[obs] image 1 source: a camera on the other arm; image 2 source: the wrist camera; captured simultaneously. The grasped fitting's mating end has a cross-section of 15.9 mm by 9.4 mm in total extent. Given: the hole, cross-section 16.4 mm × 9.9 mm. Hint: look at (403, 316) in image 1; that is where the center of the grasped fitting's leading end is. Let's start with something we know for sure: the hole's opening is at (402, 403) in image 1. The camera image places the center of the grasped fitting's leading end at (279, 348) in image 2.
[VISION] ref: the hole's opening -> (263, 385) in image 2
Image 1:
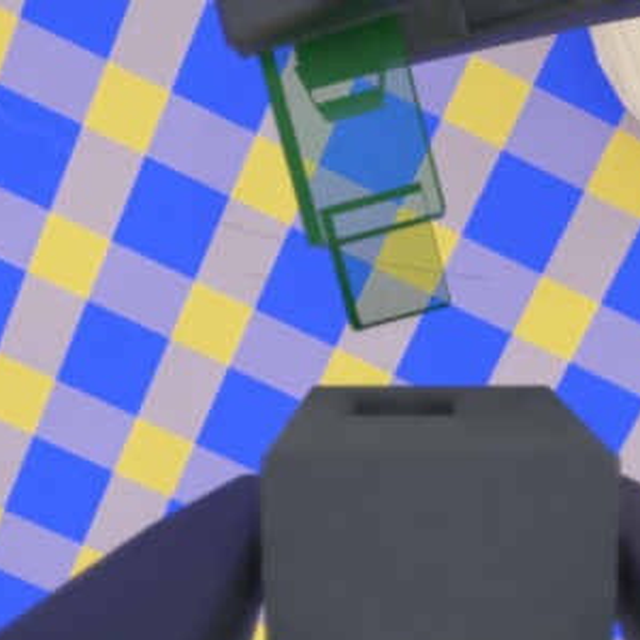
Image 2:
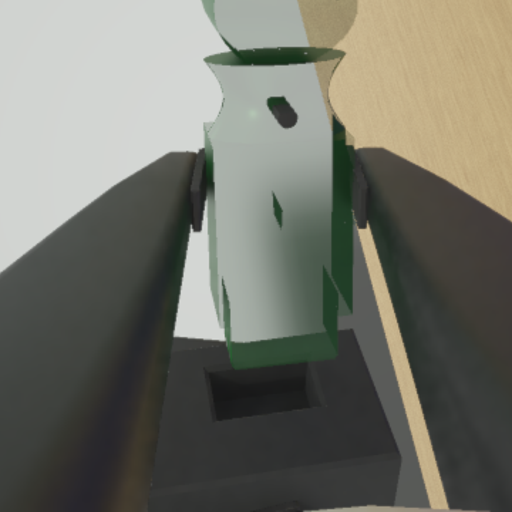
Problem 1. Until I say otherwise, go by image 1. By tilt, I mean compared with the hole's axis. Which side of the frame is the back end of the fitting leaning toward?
Left

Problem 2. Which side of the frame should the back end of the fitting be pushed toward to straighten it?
Right

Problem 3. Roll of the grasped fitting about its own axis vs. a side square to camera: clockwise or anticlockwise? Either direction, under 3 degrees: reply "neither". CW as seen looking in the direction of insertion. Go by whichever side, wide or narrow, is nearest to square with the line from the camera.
neither

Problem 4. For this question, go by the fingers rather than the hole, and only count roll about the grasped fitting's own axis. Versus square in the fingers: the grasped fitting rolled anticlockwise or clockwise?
anticlockwise

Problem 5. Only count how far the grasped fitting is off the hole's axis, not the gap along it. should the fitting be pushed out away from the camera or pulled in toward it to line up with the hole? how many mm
pulled in toward the camera, 2 mm

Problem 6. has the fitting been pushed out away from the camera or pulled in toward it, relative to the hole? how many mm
pushed out away from the camera, 2 mm
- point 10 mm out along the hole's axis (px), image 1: (402, 297)
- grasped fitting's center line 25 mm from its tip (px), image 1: (334, 51)
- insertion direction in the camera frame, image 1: [0.00, 0.98, 0.21]
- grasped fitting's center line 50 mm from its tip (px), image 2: (274, 23)
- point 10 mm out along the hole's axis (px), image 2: (264, 341)
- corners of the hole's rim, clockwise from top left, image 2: (208, 369), (307, 356), (321, 403), (216, 418)
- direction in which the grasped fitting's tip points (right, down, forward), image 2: [0.02, 0.94, 0.35]
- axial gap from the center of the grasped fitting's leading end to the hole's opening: 8 mm
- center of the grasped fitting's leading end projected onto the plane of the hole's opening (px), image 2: (278, 384)
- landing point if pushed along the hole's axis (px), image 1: (403, 400)
